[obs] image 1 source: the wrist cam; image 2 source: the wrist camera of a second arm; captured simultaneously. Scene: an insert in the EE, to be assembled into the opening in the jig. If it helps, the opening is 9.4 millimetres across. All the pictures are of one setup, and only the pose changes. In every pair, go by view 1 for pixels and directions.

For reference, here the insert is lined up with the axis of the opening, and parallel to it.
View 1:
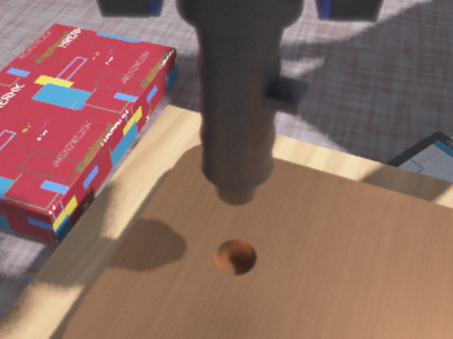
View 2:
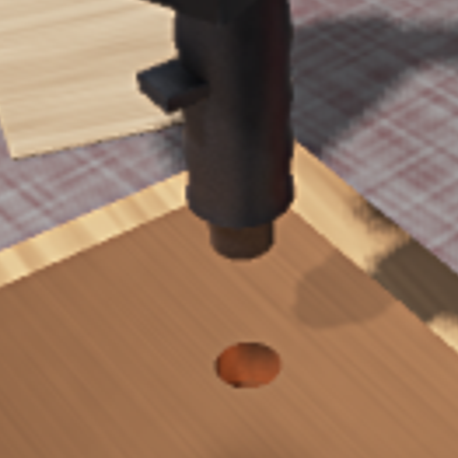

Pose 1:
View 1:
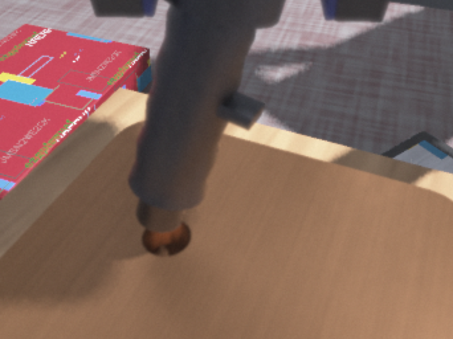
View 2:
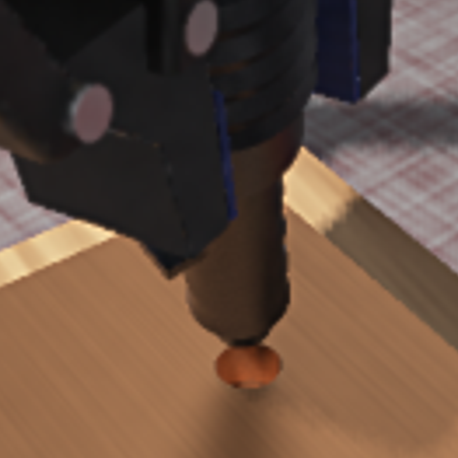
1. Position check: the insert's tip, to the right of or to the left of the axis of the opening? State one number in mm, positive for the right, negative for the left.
-1
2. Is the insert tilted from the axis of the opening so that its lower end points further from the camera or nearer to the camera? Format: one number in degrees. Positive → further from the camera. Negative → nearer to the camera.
-5
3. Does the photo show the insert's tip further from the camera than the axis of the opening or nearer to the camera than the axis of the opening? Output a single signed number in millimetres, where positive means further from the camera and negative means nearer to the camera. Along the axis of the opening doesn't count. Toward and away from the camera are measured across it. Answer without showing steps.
-1
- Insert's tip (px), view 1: (158, 217)
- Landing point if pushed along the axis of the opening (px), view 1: (161, 242)
